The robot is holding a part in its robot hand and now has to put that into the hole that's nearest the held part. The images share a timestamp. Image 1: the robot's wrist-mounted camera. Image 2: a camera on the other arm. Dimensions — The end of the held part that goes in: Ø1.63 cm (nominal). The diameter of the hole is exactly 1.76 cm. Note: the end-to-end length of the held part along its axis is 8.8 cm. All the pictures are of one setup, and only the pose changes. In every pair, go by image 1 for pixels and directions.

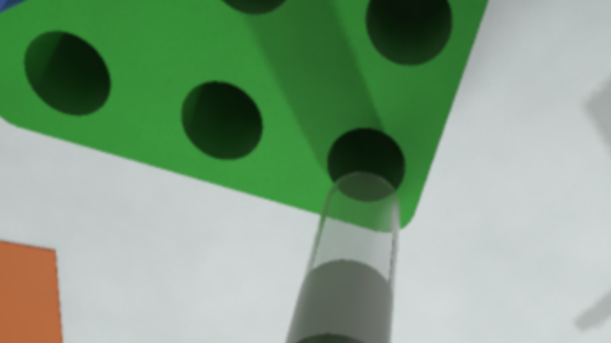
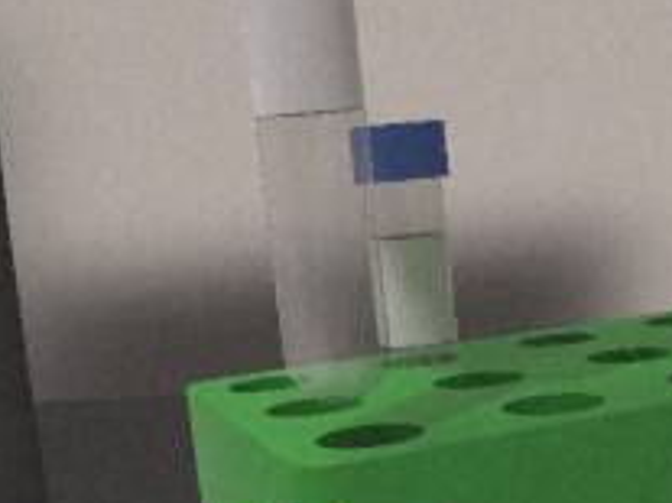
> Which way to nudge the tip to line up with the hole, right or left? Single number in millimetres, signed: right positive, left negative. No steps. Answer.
-1
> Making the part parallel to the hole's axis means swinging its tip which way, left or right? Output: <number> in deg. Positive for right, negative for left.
0
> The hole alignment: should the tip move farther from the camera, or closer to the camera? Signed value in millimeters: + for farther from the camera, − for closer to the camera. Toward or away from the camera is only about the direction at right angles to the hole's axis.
-4
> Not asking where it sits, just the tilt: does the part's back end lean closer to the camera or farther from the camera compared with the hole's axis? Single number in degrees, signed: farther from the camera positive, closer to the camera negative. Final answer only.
0
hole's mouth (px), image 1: (366, 165)
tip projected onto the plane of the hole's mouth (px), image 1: (367, 183)

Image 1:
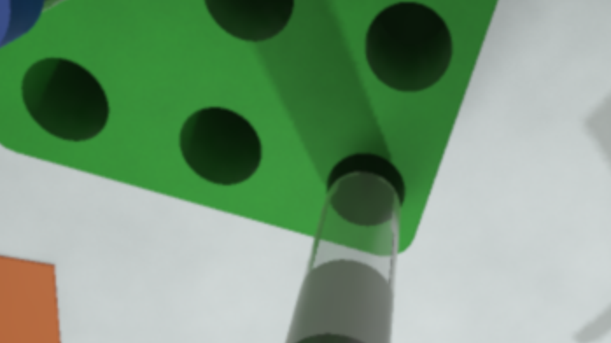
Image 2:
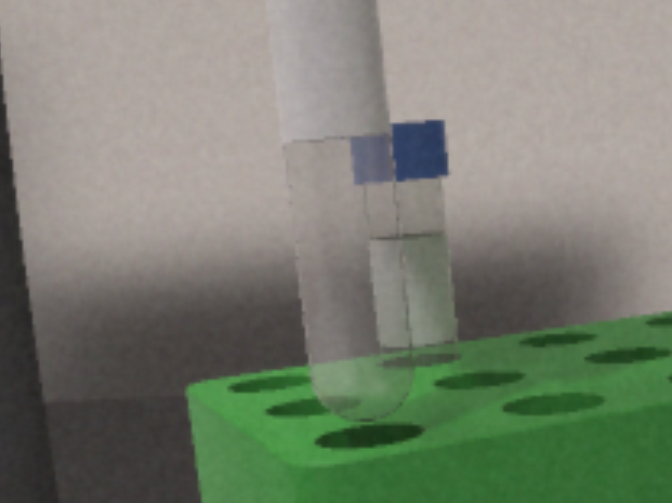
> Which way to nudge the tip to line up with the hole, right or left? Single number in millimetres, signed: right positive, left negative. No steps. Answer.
0
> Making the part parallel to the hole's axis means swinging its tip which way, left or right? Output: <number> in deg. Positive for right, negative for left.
0
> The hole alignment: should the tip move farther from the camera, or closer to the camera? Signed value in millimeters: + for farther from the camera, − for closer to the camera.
0
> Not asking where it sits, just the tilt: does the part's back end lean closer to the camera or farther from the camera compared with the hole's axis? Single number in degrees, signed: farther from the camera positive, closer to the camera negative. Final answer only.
0
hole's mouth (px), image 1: (365, 190)
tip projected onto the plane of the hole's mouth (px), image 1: (365, 190)
